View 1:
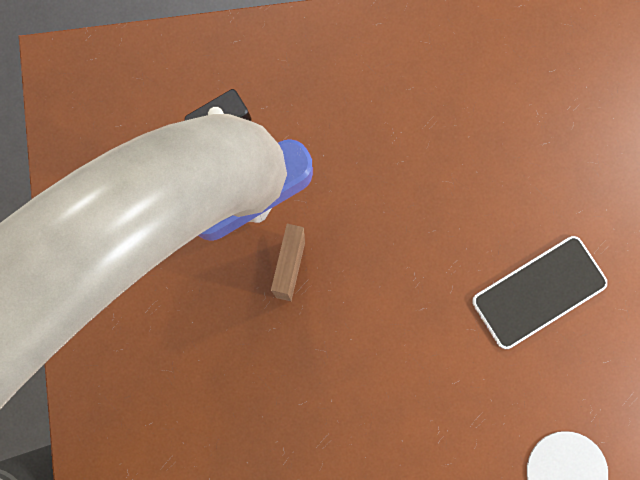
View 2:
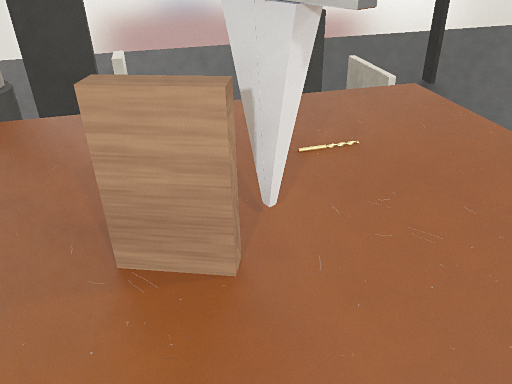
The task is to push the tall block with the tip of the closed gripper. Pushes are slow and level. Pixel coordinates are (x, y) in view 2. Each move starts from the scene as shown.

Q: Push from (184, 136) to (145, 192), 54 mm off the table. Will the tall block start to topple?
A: Yes.

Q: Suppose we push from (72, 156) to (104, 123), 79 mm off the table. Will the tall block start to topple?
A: Yes.
